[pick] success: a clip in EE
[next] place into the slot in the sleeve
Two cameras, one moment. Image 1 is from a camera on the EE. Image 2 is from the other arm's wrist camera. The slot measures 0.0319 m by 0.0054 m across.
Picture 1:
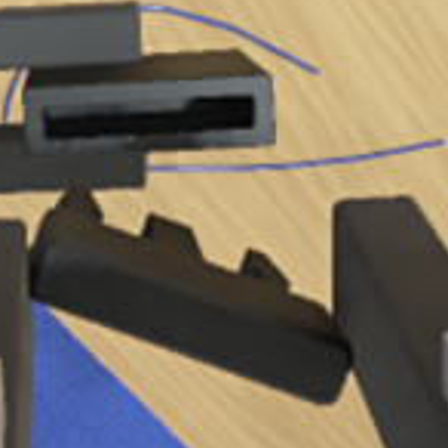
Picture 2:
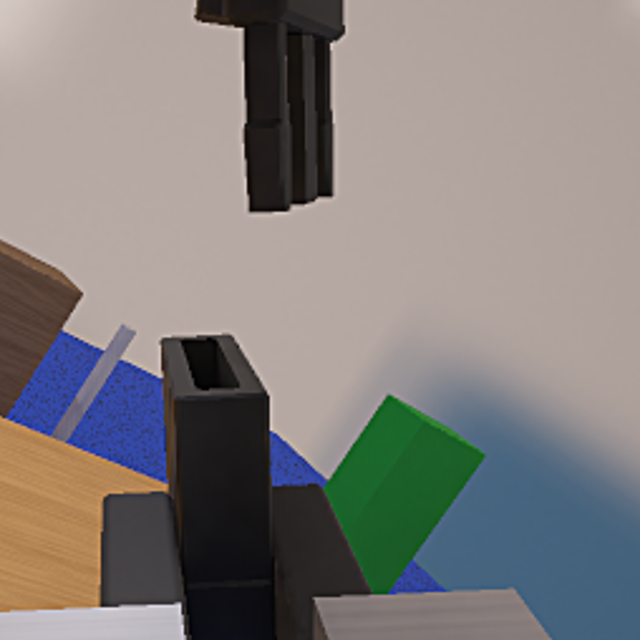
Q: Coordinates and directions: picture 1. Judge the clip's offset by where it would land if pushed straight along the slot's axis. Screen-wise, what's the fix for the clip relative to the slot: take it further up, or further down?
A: Take it further up on the screen.

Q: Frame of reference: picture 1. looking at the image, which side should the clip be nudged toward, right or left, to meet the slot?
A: left

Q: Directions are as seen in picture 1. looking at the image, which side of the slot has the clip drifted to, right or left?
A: right

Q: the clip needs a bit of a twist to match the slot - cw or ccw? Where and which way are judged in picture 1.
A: ccw

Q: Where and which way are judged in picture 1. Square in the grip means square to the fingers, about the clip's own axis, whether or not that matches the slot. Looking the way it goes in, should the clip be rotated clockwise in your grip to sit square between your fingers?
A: No

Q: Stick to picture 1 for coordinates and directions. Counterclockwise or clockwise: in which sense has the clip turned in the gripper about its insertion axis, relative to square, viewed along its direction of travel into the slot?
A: Clockwise
